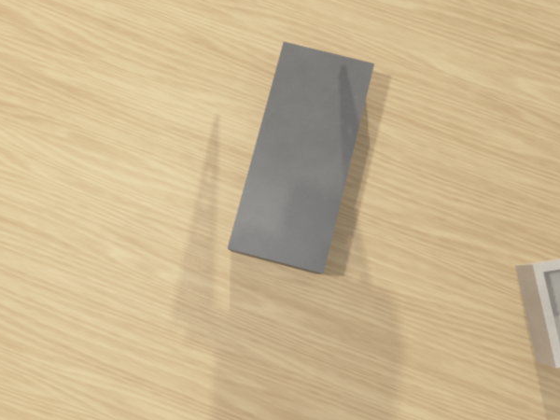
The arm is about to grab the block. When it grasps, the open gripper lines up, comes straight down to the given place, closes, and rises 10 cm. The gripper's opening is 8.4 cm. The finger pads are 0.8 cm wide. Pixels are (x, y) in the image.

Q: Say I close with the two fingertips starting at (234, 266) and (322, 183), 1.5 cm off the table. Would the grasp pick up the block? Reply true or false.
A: false
